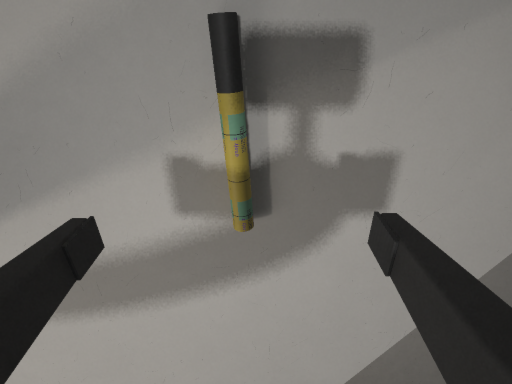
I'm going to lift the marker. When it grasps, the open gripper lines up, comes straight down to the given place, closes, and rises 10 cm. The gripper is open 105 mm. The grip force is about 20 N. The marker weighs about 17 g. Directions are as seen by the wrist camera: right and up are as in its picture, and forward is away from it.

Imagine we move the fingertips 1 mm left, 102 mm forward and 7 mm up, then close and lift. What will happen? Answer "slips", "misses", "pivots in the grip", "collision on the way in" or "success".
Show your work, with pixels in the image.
Open fingertips: (174, 202) and (314, 200)
Their height above the table: 6 mm
Way in: clear.
The fingers overlap it by 10 mm from their tips.
Width at the pads: 16 mm
Once gripped, the pads press on it head-on.
Weight: about 17 g
Center of mass: (234, 138), 50 mm horizontally from the middle of where it's gripped
The pads can hold that.
Answer: success

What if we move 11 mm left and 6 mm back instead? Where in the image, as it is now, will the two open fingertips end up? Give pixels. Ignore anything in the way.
(62, 233) and (347, 229)

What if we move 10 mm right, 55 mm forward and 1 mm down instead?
(168, 220) and (348, 217)
